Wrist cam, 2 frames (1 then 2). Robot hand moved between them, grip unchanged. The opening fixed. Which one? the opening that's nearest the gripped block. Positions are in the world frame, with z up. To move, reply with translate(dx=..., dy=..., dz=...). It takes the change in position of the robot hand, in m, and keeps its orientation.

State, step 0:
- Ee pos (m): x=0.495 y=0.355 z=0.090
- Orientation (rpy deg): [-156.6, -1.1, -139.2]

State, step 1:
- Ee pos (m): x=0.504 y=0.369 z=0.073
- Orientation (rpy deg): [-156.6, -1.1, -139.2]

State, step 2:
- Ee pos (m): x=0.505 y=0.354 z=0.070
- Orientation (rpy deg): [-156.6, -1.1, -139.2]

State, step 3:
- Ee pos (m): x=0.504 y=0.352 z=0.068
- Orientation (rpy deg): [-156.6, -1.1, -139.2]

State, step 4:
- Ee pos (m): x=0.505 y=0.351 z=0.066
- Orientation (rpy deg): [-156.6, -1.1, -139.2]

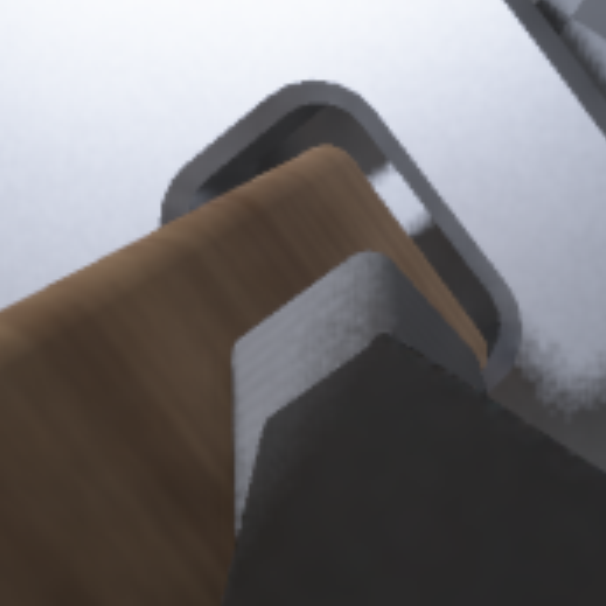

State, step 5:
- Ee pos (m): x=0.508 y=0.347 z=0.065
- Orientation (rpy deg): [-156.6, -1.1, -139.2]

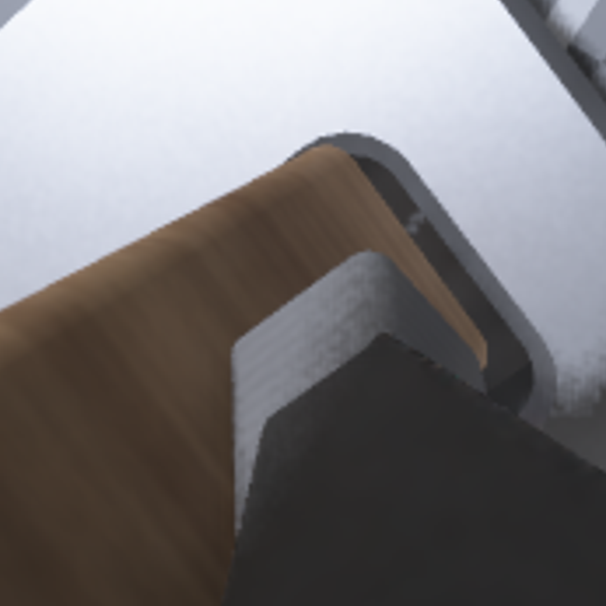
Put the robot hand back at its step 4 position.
translate(dx=-0.003, dy=0.004, dz=0.001)
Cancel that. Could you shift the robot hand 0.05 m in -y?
translate(dx=0.000, dy=-0.050, dz=0.000)
